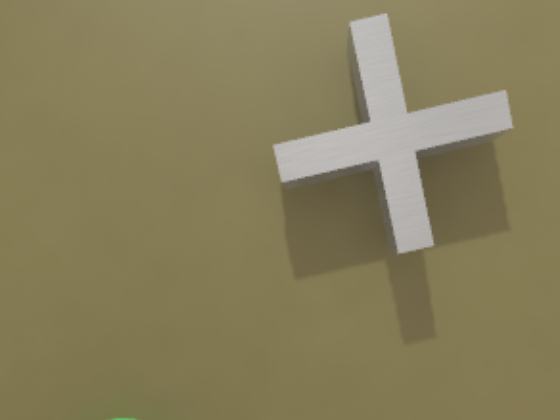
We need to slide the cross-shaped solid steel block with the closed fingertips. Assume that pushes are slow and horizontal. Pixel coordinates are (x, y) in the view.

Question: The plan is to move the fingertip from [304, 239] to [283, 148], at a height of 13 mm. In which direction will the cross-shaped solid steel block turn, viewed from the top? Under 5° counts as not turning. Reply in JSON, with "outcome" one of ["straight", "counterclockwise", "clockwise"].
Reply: {"outcome": "clockwise"}
